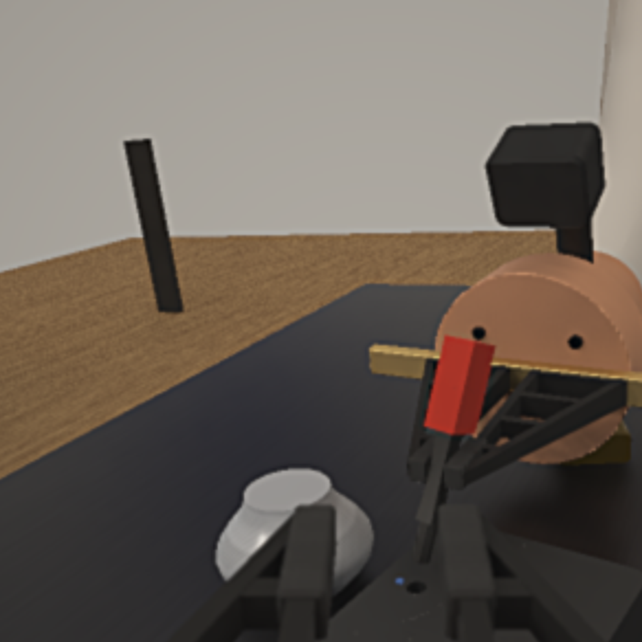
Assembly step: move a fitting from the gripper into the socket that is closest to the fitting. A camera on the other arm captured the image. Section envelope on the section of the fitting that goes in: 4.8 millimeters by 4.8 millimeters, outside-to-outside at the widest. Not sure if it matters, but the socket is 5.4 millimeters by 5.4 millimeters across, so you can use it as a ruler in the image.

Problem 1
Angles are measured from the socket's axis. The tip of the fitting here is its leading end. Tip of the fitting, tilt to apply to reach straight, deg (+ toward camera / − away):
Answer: -15°
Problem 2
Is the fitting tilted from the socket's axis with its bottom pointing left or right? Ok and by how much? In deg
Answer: left, 18 degrees
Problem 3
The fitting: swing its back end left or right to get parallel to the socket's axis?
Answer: left
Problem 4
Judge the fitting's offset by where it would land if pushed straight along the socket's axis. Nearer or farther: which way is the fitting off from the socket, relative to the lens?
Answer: Farther
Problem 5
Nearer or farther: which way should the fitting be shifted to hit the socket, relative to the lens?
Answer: Nearer
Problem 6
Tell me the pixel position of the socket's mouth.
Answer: (416, 587)
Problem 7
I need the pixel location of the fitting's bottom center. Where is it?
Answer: (420, 560)
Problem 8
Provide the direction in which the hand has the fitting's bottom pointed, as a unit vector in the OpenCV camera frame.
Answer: [-0.21, 0.97, 0.10]
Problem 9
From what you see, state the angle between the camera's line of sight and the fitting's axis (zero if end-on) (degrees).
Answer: 72 degrees
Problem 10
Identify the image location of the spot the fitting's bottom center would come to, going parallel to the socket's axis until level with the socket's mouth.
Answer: (421, 574)
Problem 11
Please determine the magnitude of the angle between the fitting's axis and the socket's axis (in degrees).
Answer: 23 degrees
